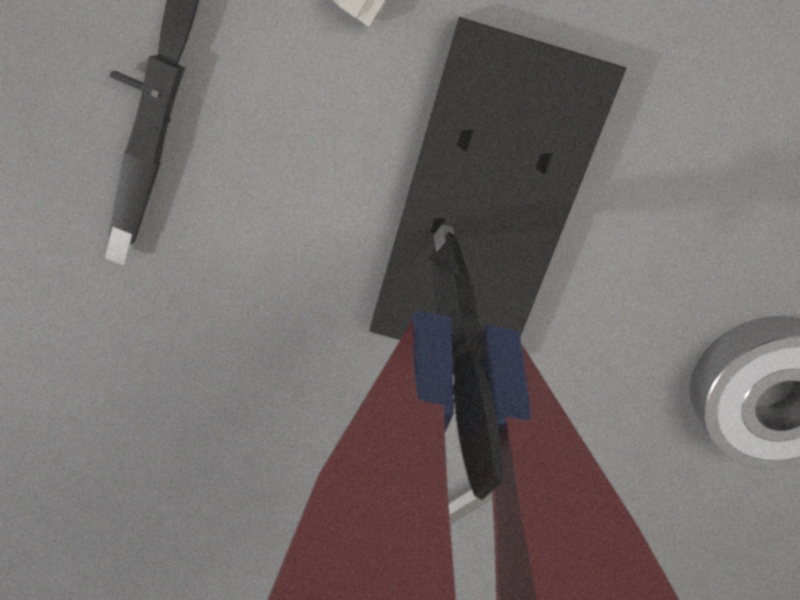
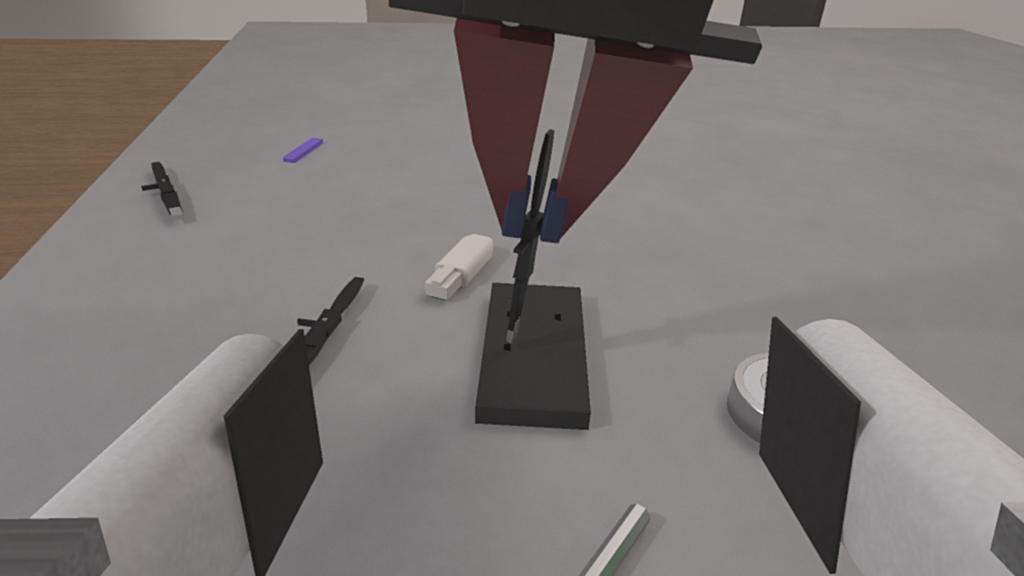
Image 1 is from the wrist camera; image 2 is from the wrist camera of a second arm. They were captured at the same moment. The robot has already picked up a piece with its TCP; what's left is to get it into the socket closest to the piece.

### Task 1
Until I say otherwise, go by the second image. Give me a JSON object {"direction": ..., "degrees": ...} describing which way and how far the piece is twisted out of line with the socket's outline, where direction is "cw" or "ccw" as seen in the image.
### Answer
{"direction": "cw", "degrees": 20}
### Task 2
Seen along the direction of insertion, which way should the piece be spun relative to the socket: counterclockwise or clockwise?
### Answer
It should be spun counterclockwise.
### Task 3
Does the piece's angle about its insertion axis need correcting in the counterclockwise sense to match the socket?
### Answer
Yes.
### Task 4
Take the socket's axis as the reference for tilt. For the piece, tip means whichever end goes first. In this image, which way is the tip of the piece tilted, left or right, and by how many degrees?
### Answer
Left, 6 degrees
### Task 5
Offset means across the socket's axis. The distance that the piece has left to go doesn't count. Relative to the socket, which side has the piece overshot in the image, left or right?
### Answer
Right
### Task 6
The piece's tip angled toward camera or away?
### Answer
away
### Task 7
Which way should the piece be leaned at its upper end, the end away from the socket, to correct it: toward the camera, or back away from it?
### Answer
Back away from it
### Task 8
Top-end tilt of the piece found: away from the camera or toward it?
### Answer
The top end is tilted 5° toward the camera.
